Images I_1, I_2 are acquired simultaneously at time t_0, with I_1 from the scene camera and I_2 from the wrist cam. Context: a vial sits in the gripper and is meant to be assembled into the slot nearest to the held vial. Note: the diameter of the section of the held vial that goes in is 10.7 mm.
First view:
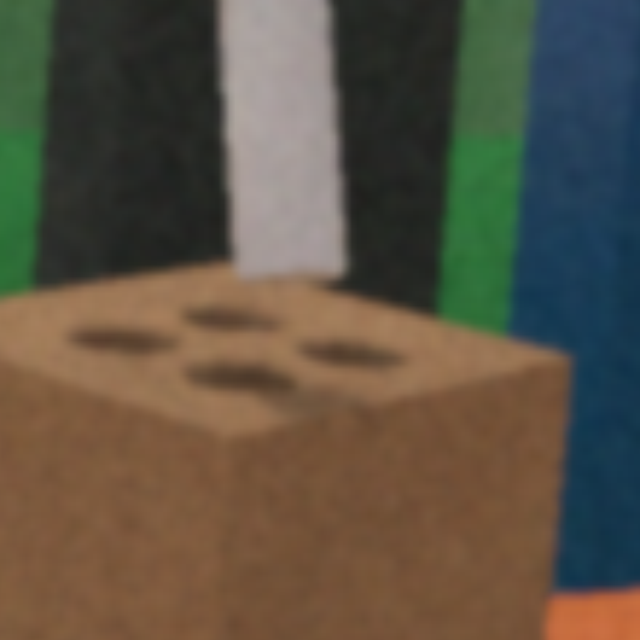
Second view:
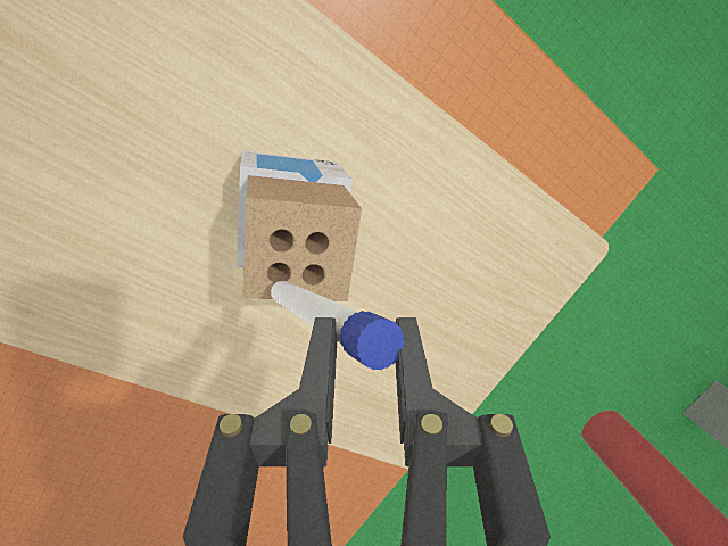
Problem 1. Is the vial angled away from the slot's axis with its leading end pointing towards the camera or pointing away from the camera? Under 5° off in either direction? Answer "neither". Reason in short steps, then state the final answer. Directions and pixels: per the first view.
If it were straight, the vial would be seen about 78° from end-on
It's seen about 98° from end-on
Its tail end leans 98 - 78 = 20° away from the camera, so its leading end points towards the camera
=> Towards

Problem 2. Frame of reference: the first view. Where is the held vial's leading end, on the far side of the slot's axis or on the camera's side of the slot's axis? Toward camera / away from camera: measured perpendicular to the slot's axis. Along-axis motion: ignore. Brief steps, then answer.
The first view: leading end at [291, 278], slot at [243, 375]
The second view: leading end at [281, 291], slot at [279, 273]
Let g be the gap along the axis, d the offset away from the first view's camera, and s the offset to the right in the first view
s ≈ 3.9 mm
In the first view it looks 9.6 mm out along the axis: 0.97 g + 0.25 d = 9.6
In the second view it looks 0.2 mm across the axis (right is positive): 0.86 d + 0.51 s = 0.2
Solving: g = 10.4 mm, d = -2.1 mm
=> Camera's side

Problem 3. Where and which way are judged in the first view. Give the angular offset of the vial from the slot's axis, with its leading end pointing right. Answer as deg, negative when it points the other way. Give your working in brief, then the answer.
Leading end at [291, 278]
20 mm back along its center line: [278, 78]
If it were straight, that would be at [307, 75]
The difference has a component of 28.5 px left
At about 10.2 px/mm, that's 28.5 / 10.2 = 2.8 mm
Its tail end leans asin(2.8 / 20) = 8° that way, so its leading end points right
=> 8
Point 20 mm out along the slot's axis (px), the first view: [258, 175]
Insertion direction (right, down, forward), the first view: [-0.08, 0.99, 0.08]
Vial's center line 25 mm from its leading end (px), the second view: [296, 299]
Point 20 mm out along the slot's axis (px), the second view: [281, 292]
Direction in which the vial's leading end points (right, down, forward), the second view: [-0.42, -0.11, 0.90]
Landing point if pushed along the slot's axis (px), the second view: [280, 282]
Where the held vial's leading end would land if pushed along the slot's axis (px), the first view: [282, 384]

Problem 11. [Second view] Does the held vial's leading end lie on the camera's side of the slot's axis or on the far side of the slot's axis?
Far side

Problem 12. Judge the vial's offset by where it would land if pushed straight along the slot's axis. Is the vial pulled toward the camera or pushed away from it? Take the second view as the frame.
pushed
